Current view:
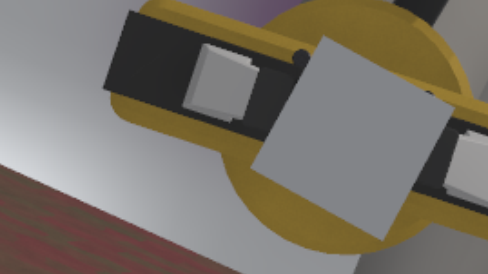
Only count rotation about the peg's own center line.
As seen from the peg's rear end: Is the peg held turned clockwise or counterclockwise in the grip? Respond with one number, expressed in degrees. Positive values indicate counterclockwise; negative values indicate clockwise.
11
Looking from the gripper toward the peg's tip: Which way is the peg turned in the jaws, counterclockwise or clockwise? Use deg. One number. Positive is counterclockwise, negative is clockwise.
11
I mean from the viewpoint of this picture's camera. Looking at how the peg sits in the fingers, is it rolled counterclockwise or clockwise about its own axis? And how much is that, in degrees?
Clockwise, 11°
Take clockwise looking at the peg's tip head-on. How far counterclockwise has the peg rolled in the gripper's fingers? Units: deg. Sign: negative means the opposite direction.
-11
